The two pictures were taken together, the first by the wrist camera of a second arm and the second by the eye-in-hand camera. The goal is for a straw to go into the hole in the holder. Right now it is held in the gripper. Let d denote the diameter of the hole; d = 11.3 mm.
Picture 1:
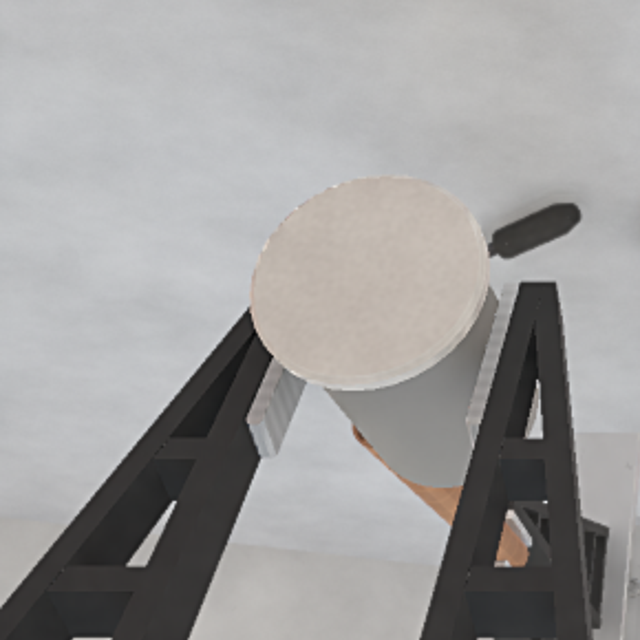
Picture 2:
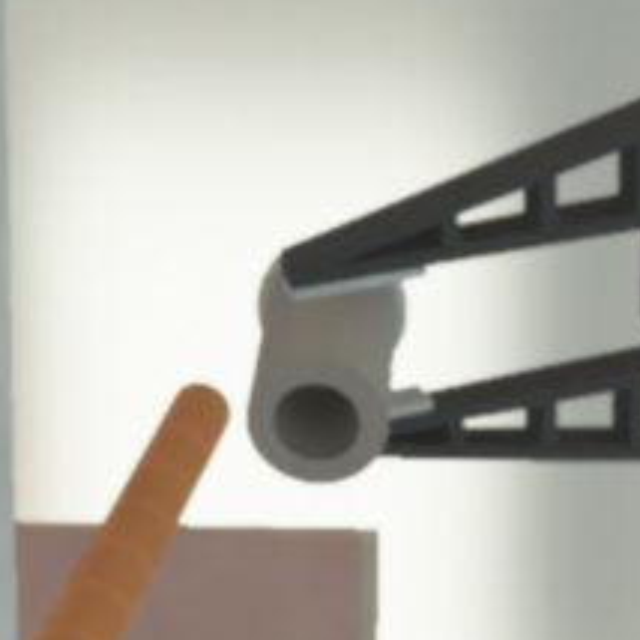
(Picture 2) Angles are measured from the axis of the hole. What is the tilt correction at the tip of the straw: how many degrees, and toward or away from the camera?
1.6° toward the camera
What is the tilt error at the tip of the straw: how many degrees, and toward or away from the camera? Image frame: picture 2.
1.6° away from the camera
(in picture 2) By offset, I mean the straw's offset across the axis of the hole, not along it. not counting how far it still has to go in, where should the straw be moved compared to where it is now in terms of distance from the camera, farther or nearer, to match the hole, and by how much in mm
farther, 15.7 mm
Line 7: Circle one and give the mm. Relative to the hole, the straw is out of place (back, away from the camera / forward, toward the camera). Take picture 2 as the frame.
Forward, toward the camera, 15.7 mm
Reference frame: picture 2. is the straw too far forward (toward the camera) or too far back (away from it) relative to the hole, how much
too far forward, 15.7 mm
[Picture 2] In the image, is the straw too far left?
Yes
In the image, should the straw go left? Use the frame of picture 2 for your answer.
No
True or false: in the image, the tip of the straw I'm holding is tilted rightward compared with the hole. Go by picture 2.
True
